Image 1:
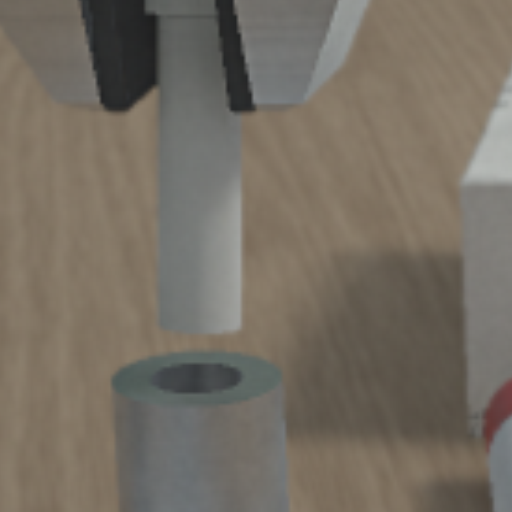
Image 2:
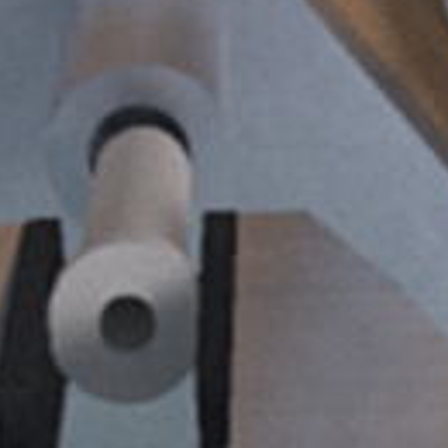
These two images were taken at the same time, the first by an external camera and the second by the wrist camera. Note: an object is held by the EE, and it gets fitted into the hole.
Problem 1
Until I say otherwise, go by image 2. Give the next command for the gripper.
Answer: Tilt the object's tail end 9 degrees away from the camera, pivoting on its tip. Then guide it straight in.
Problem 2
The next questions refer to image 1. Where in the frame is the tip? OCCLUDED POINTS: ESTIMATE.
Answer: x=199, y=326
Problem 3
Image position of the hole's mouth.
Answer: x=196, y=378
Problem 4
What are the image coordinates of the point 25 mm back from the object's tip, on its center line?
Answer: x=200, y=43
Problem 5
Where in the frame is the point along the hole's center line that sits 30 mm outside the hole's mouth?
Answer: x=178, y=46
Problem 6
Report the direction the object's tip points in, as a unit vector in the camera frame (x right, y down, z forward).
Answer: [0.00, 1.00, 0.04]
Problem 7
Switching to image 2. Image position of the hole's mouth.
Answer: x=139, y=154
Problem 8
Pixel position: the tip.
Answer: x=142, y=175
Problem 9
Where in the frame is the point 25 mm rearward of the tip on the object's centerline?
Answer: x=130, y=294
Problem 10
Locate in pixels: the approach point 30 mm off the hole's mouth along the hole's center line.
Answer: x=129, y=362
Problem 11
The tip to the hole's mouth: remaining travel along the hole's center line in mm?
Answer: 4.6 mm
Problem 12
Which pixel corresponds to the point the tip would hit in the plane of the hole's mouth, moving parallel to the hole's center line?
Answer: x=143, y=148
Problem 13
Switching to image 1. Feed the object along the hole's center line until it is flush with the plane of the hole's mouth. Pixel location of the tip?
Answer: x=202, y=376
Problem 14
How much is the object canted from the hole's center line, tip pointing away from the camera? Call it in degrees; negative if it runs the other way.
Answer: -8
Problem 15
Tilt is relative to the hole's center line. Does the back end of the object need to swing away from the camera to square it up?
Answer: No
